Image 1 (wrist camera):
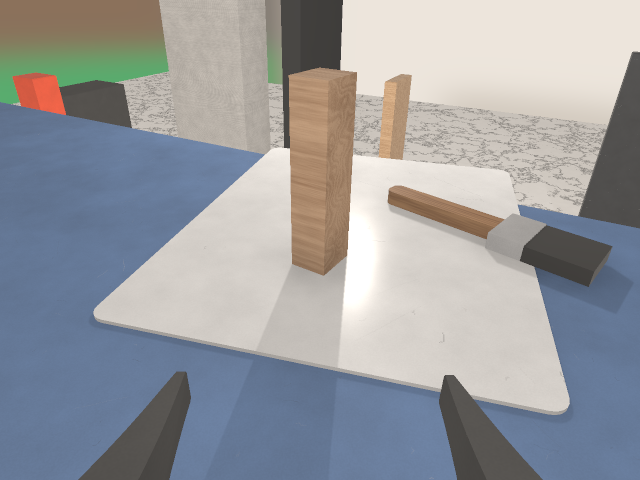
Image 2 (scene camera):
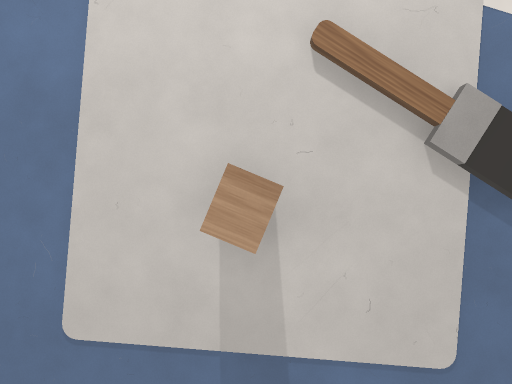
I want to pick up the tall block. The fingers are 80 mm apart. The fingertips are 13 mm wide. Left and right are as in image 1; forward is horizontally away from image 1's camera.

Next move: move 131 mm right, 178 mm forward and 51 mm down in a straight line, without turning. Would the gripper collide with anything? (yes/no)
yes
